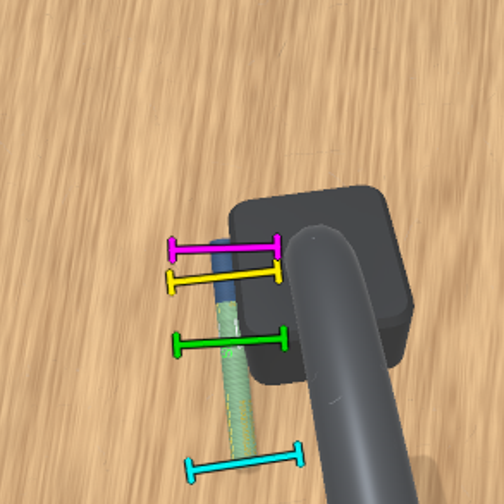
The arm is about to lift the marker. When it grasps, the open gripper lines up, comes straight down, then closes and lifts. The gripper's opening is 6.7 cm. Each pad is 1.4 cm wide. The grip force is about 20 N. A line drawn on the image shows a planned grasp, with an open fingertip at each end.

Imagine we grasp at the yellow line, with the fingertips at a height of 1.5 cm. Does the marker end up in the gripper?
No.
